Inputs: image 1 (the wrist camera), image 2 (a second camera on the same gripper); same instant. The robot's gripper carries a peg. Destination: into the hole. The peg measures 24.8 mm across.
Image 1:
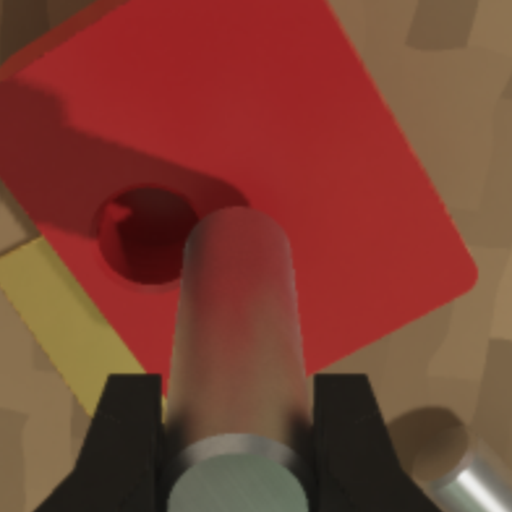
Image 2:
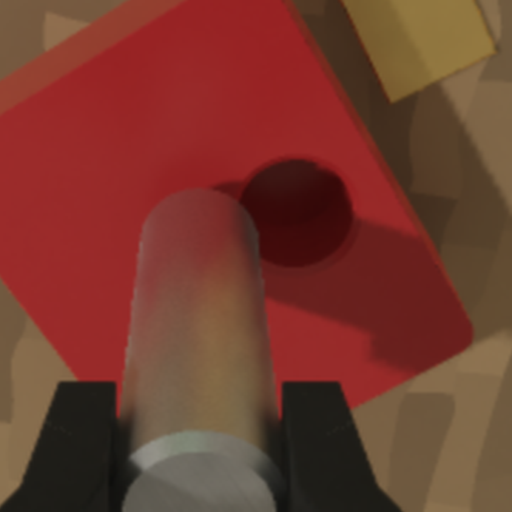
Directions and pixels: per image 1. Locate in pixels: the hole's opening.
(149, 239)

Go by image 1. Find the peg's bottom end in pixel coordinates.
(237, 253)

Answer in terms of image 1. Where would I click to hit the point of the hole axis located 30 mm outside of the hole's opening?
(138, 294)

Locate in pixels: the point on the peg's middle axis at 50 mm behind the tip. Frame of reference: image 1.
(237, 359)

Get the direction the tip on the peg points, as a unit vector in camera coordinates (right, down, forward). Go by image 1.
[0.00, -0.40, 0.91]

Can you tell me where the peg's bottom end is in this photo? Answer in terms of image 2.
(199, 239)

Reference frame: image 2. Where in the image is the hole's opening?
(295, 217)

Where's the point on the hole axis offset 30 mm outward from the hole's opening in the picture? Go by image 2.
(307, 274)

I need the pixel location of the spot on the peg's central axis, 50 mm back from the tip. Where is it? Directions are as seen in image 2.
(199, 353)

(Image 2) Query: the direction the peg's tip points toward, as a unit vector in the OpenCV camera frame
[0.00, -0.40, 0.91]

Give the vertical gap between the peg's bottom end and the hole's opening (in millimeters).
10.2 mm

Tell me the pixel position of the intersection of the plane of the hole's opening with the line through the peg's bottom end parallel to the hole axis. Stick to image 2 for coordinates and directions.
(199, 221)

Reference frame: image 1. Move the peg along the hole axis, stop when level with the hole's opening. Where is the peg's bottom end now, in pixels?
(237, 236)

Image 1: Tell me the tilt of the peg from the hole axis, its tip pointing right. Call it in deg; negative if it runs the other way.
0

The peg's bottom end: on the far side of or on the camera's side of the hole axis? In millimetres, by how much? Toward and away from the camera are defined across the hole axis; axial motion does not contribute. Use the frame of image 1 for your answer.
Camera's side, 3.3 mm

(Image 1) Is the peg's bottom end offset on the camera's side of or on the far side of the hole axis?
Camera's side

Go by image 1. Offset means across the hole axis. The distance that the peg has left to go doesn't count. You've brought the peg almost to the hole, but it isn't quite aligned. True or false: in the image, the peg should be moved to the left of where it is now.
True

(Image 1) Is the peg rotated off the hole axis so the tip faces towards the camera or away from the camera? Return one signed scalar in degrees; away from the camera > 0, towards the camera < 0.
0
